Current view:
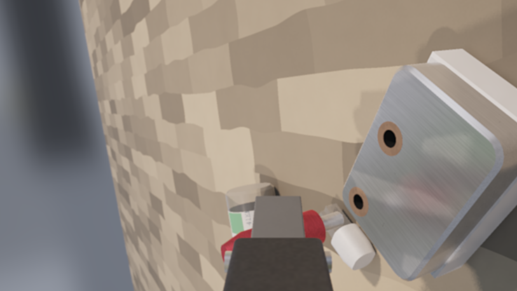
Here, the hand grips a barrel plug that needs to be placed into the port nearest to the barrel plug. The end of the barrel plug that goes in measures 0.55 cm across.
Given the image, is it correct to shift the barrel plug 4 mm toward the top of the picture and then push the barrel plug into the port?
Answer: Yes. It's already straight, so go ahead.
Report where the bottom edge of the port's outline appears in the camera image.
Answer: [360, 209]
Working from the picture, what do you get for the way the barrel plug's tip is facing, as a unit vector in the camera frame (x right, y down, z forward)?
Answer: [0.87, -0.21, 0.45]
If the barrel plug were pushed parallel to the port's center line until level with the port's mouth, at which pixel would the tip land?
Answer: [362, 211]
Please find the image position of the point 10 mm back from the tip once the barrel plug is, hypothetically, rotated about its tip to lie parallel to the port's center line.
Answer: [317, 225]
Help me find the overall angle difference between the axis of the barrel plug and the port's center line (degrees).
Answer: 2
